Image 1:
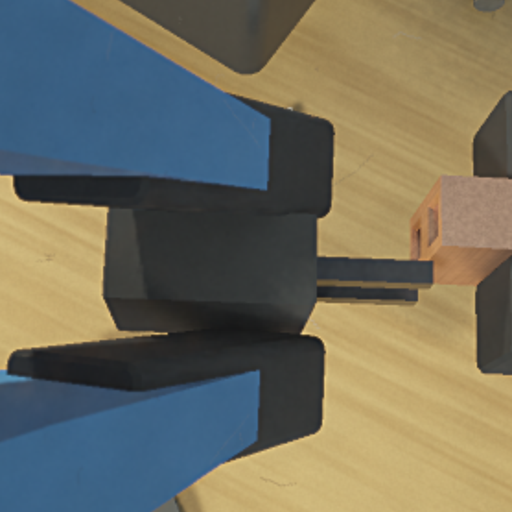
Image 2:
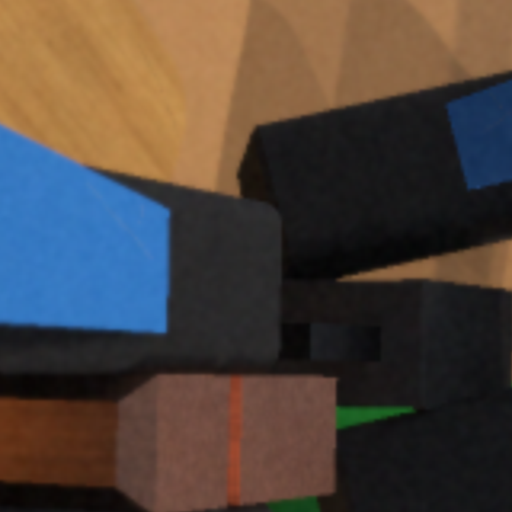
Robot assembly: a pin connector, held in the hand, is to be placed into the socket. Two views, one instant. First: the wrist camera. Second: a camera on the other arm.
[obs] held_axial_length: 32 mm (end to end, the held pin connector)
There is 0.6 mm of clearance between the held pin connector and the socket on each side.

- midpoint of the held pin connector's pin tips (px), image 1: [423, 284]
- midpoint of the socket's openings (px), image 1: [424, 231]
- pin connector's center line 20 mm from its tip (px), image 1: [232, 276]
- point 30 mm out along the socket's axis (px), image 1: [141, 215]
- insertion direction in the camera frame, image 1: [1.00, 0.05, 0.07]
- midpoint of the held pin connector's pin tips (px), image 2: [236, 341]
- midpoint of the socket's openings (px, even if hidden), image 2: [228, 430]
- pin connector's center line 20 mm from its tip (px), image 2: [356, 344]
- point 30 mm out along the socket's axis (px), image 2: [402, 423]
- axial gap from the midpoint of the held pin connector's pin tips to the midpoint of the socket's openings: 0.2 mm
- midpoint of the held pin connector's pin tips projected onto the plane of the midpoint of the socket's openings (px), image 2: [235, 341]
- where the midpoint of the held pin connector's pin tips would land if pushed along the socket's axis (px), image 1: [425, 284]
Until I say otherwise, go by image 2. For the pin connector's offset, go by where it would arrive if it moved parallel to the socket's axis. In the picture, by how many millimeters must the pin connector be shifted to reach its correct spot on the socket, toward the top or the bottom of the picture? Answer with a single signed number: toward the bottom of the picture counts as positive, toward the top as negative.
+5.8 mm
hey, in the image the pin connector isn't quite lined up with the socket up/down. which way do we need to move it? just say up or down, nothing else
down
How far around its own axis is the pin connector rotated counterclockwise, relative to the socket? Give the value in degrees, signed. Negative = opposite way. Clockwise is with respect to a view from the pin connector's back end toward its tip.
-0.5
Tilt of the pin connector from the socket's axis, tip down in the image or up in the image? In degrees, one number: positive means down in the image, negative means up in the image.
0.6
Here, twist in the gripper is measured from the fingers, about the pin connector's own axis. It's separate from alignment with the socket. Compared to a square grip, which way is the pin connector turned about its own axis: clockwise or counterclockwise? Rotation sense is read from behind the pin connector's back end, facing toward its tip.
counterclockwise
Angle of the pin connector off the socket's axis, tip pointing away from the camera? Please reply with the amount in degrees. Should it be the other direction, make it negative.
-0.9
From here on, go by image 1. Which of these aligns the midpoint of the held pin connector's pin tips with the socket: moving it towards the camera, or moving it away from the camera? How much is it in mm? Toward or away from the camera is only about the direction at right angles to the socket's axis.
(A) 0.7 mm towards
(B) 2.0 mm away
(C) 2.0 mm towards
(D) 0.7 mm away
B
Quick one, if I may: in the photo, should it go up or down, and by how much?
Up, 5.5 mm
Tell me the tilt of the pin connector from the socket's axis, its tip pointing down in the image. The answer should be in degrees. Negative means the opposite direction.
-0.8
